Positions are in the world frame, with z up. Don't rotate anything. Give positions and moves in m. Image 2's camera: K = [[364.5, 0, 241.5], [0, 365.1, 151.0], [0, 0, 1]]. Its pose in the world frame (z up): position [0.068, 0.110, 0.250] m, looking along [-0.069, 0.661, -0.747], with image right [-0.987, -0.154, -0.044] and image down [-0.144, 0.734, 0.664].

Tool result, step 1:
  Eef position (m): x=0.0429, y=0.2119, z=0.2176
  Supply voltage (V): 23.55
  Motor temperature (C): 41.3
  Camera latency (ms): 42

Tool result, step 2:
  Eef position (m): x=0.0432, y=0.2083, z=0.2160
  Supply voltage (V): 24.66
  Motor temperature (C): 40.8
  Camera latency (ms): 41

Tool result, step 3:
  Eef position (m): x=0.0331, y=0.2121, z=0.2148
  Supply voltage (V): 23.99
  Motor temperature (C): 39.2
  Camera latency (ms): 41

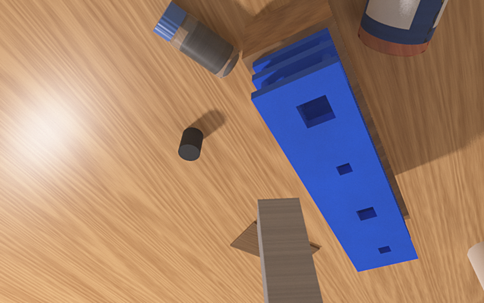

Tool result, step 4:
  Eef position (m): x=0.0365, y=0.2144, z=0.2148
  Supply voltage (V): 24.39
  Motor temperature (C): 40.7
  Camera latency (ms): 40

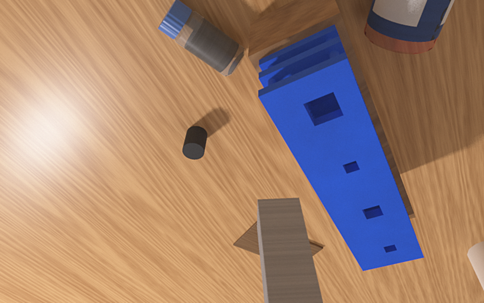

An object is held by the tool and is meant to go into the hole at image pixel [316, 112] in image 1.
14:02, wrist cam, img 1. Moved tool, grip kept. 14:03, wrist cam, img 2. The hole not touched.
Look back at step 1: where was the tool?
x=0.0429, y=0.2119, z=0.2176
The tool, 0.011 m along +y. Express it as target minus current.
x=0.0000, y=0.0110, z=0.0000
